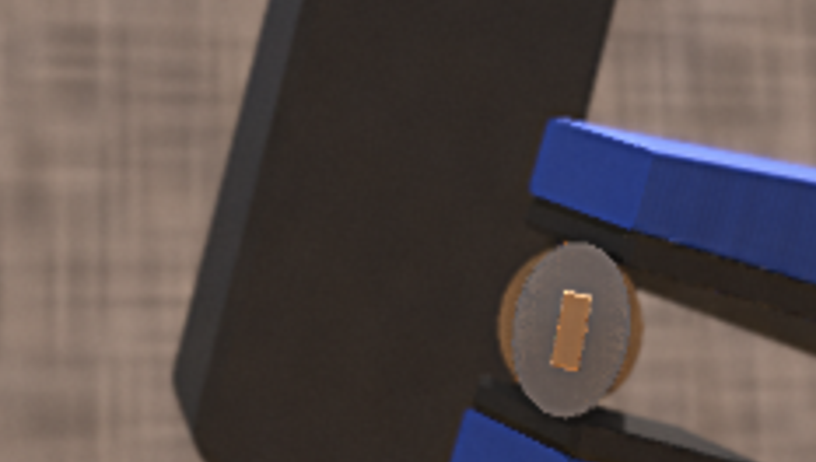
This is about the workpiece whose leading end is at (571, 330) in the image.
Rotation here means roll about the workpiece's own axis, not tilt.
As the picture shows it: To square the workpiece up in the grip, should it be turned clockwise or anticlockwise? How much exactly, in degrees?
5 degrees clockwise

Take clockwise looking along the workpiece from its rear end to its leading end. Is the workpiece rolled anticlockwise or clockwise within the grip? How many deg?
5 degrees clockwise
